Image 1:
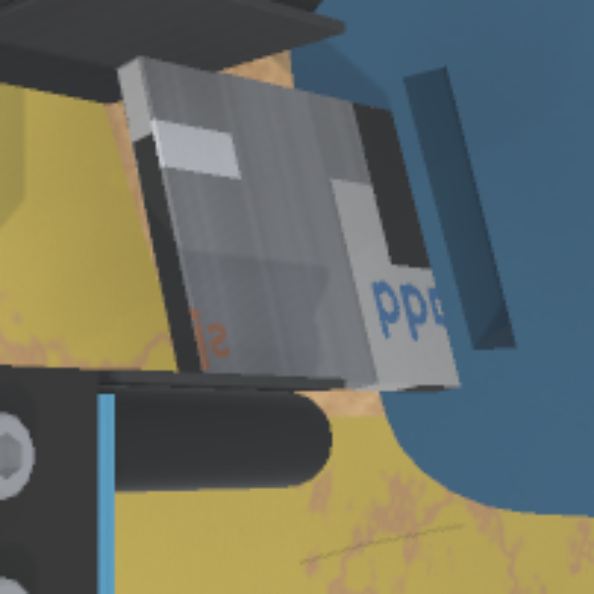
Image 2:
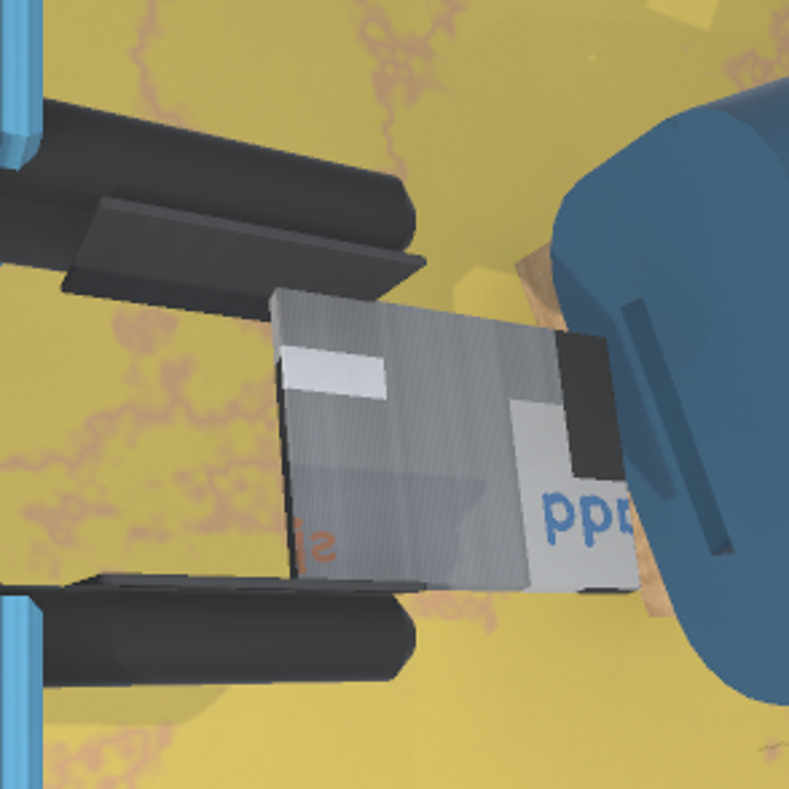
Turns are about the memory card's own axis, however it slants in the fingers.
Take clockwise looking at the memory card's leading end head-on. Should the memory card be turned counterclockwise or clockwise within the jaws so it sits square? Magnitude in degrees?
12° counterclockwise
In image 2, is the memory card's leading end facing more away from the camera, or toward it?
Away
